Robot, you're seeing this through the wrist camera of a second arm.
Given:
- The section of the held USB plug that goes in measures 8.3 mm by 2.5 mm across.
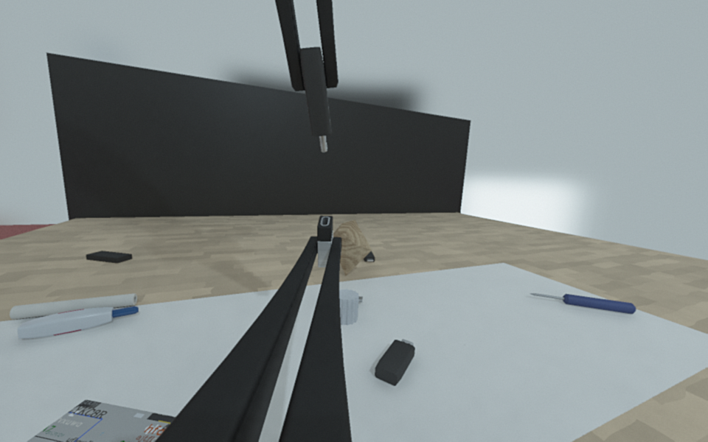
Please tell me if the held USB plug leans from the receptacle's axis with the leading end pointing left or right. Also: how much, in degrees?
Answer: 7.1° right

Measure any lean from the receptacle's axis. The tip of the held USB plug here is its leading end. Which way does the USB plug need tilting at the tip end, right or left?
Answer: Left

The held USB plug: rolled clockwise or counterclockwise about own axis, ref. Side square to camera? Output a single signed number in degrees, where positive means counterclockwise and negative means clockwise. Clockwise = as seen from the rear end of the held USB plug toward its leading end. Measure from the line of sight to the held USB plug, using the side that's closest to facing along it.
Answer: -2.6

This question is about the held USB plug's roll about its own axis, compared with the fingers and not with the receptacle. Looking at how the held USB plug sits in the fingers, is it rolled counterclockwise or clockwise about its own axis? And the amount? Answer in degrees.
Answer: 3.0° counterclockwise

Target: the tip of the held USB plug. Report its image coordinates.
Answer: (324, 150)

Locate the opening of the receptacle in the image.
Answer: (325, 221)

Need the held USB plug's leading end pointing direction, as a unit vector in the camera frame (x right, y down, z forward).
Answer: [0.08, 0.88, 0.46]

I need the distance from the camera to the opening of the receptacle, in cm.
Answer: 13.3 cm

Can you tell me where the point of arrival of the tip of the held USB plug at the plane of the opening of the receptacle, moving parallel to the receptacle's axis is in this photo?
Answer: (325, 221)
